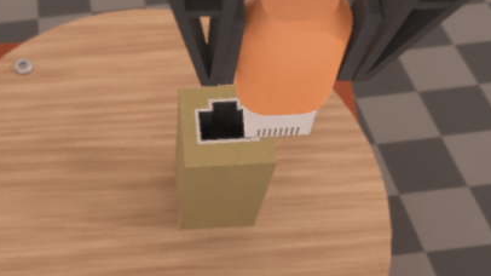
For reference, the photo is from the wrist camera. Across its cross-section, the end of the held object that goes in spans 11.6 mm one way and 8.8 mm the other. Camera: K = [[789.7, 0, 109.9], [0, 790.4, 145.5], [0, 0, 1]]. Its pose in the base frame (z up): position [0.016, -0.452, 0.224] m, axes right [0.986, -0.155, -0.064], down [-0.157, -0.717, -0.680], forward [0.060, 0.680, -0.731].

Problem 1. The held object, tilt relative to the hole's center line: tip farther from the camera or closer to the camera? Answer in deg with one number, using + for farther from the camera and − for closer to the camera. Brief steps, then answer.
Tip at (275, 120)
30 mm back along its center line: (291, 40)
If it were straight, that would be at (302, 34)
The difference has a component of 7.9 px closer to the camera
At about 5.69 px/mm, that's 7.9 / 5.69 = 1.4 mm
Its tail end leans asin(1.4 / 30) = 3° that way, so its tip points farther from the camera
Final answer: 3
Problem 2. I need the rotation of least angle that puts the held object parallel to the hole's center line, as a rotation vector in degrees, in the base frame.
[-1, 3, 1]
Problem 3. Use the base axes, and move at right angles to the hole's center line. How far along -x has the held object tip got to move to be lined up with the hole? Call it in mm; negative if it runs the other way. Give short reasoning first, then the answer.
Move right ≈ -9.3 mm, along [0.90, -0.43, -0.11]
Move farther from the camera ≈ 10.1 mm, along [0.44, 0.84, 0.31]
x: -9.3 × 0.9 + 10.1 × 0.44 = -3.9 mm
Final answer: 3.9
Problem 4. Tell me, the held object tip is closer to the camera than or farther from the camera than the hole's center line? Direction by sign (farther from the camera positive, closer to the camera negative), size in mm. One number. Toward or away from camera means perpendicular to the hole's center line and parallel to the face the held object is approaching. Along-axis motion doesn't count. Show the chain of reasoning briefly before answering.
Tip at (275, 120), hole at (226, 124)
Gap along the axis ≈ 28.1 mm
Pushed straight in, it lands at (257, 175)
Its miss has a component of 41.7 px closer to the camera
Scale that way ≈ 4.13 px/mm
Offset = 41.7 / 4.13 = 10.1 mm
Final answer: -10.1
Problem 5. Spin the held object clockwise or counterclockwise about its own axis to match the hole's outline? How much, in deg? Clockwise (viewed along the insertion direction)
Counterclockwise, 2°
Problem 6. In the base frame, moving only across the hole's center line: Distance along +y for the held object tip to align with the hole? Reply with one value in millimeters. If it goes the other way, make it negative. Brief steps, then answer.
Move right ≈ -9.3 mm, along [0.90, -0.43, -0.11]
Move farther from the camera ≈ 10.1 mm, along [0.44, 0.84, 0.31]
y: -9.3 × -0.43 + 10.1 × 0.84 = 12.5 mm
Final answer: 12.5
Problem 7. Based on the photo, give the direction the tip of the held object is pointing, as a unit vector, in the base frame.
[0.11, 0.35, -0.93]
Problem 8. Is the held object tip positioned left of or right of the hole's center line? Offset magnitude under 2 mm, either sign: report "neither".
Right
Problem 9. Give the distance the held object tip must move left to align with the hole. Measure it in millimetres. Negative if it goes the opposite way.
9.3
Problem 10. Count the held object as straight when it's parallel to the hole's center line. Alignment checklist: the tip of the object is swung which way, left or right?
right
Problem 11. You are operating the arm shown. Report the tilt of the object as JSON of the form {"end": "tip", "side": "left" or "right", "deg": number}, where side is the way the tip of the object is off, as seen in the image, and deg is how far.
{"end": "tip", "side": "right", "deg": 3}
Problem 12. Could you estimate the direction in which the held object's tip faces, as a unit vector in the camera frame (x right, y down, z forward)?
[0.11, 0.37, 0.92]
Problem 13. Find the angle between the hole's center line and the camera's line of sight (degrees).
25°
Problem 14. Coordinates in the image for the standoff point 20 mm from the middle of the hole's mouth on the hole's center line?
(234, 82)
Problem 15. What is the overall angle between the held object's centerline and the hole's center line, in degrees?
4°
